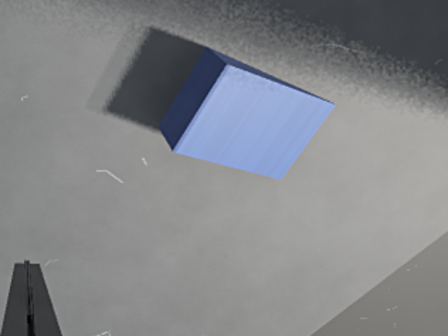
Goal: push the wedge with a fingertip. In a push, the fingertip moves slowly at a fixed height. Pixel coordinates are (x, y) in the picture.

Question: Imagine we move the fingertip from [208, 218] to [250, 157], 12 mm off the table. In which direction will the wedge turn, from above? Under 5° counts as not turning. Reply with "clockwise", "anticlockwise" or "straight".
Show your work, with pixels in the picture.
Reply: In the picture, it goes mostly up.
The center of mass is at [234, 115].
The push's line passes right of the center of mass.
Pushing up, right of the center of mass, turns it counterclockwise.
Answer: anticlockwise
